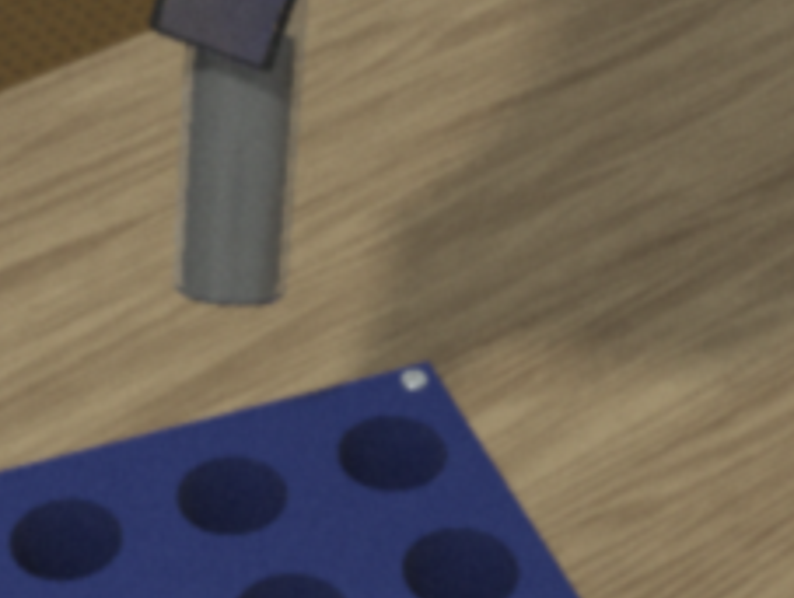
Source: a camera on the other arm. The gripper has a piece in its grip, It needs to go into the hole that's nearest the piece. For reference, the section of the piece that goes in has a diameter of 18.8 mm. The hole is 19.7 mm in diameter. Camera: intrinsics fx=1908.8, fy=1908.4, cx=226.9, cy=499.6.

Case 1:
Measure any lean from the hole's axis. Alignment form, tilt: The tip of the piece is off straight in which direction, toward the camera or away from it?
The tip is off straight by 25.6° toward the camera.

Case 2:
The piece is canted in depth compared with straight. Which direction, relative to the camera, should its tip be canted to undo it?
Away from the camera

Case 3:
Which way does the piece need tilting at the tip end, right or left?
Right

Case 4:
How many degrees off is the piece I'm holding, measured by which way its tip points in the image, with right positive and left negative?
-5.8°

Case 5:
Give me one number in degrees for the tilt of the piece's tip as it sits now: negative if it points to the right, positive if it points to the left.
+5.8°

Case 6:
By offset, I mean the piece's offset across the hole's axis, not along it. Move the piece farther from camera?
No

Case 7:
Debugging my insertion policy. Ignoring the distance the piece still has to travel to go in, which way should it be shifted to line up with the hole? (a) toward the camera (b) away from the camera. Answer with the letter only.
a

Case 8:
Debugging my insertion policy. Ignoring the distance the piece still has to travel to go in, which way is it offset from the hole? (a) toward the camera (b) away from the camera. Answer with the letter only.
b

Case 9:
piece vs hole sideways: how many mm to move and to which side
1 mm, left

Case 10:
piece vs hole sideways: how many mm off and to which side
1 mm, right
